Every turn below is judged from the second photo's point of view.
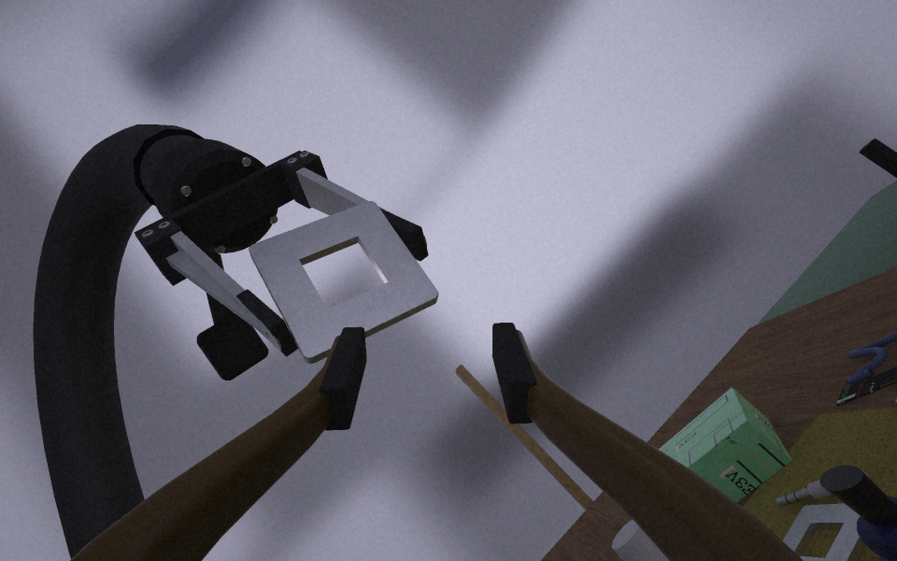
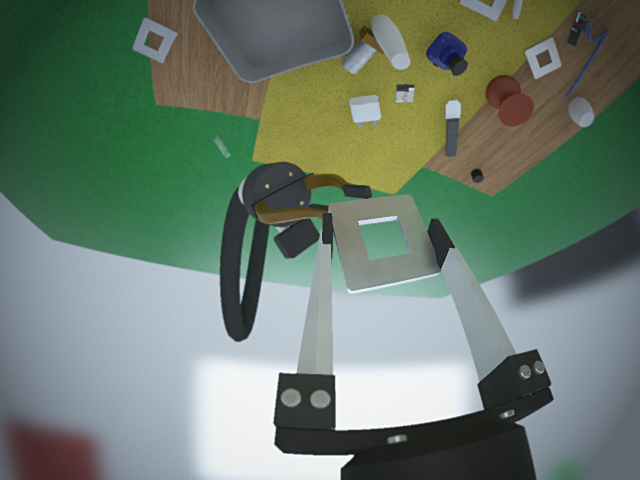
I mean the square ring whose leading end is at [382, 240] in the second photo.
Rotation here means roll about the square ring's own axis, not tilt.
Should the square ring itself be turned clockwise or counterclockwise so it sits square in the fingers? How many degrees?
Clockwise, 12°
